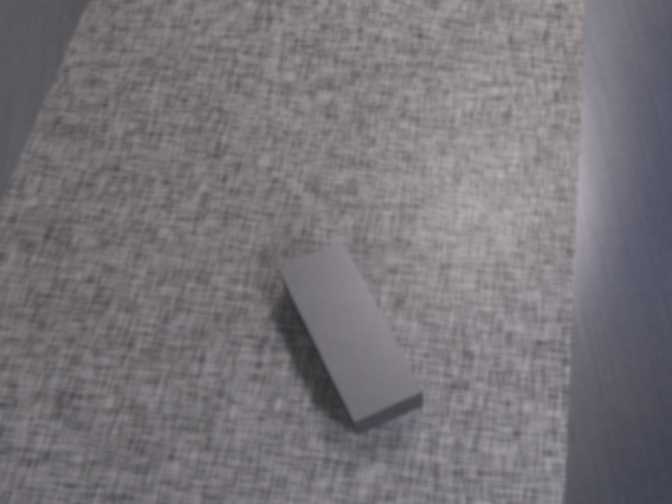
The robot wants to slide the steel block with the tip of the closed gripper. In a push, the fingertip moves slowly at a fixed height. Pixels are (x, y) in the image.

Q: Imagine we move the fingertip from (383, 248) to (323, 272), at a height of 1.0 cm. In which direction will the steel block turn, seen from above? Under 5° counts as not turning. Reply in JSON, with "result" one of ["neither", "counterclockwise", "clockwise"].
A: {"result": "counterclockwise"}
